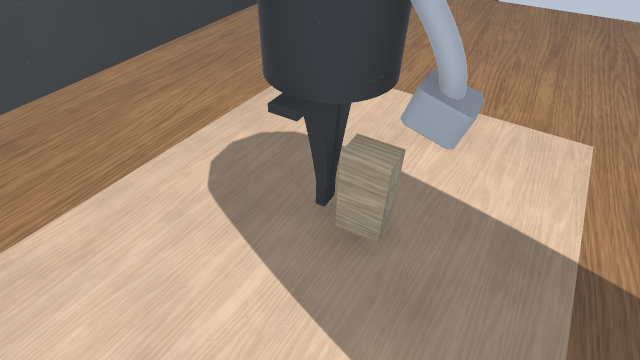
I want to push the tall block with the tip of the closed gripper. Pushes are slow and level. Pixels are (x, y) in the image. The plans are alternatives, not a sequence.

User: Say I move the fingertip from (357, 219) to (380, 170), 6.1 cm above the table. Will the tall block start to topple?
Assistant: Yes

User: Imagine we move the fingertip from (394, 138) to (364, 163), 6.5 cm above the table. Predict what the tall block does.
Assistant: It starts to tip over.
